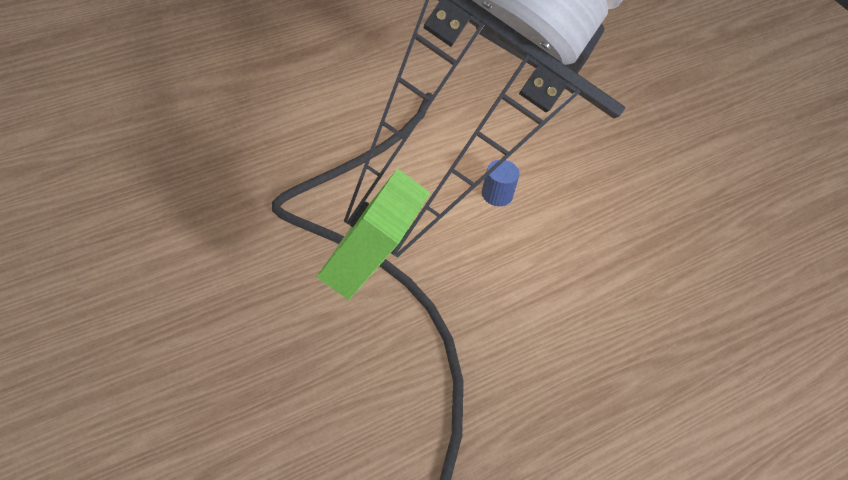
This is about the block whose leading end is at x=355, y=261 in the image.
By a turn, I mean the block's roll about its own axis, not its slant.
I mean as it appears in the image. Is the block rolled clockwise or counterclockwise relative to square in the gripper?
Clockwise

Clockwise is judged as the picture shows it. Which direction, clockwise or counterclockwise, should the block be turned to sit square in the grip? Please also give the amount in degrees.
Counterclockwise, 3°
